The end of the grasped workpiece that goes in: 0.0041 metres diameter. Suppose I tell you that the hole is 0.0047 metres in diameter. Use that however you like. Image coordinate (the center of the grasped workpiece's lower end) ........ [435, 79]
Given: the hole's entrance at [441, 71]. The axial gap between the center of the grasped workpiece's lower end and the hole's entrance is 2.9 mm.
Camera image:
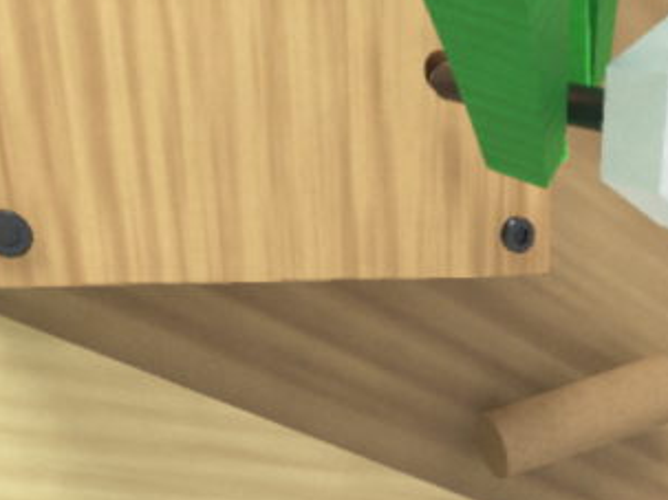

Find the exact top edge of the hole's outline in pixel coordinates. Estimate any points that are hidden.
[441, 49]
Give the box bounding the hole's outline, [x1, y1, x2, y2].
[423, 49, 459, 92]
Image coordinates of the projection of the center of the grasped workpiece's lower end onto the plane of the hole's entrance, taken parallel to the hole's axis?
[425, 78]
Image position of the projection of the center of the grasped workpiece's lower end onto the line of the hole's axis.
[452, 71]
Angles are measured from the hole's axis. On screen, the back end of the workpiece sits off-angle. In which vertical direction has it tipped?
Down
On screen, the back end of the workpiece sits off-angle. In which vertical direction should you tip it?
Up
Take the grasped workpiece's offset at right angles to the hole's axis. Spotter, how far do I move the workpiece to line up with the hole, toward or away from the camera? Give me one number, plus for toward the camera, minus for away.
-2.2 mm
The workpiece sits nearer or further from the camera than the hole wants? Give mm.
Nearer, 2.2 mm.
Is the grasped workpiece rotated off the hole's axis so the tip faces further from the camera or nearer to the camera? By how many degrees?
nearer, 8 degrees
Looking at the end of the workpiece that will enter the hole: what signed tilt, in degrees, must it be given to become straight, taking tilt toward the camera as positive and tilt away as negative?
-8°
